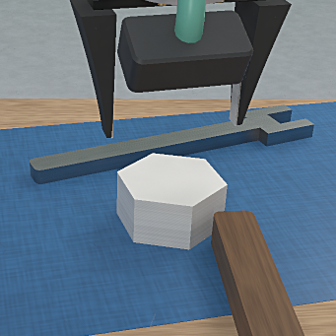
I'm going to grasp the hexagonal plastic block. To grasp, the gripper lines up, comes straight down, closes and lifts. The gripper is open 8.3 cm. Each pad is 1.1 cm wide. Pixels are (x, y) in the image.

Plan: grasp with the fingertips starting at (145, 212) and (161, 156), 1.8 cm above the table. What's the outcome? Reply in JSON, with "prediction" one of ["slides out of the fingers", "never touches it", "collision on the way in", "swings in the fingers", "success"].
{"prediction": "collision on the way in"}
